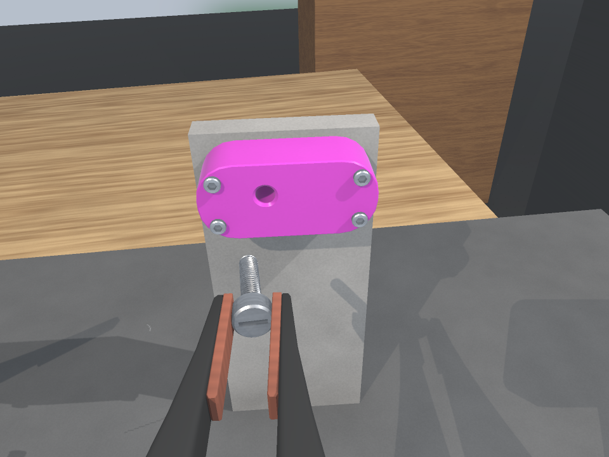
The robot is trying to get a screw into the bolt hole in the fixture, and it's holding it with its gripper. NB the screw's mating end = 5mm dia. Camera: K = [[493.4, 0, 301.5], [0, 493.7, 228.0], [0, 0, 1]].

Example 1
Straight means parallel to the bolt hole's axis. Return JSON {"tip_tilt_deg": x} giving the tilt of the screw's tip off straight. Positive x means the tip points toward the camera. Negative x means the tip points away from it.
{"tip_tilt_deg": -4.6}

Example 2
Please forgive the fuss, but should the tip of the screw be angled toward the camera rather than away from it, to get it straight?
Yes

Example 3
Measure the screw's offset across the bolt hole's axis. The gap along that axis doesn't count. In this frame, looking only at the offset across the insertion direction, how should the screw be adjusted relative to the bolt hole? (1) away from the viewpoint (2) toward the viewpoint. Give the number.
2

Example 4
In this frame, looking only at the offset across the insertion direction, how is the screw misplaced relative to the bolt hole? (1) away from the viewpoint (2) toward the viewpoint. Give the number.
1

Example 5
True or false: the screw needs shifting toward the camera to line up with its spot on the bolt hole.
True

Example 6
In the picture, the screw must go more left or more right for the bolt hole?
More right

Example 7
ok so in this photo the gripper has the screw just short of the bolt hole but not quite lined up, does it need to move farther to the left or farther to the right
farther to the right

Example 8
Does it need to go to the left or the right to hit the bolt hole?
right

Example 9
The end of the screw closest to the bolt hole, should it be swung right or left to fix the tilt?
It should be swung right.
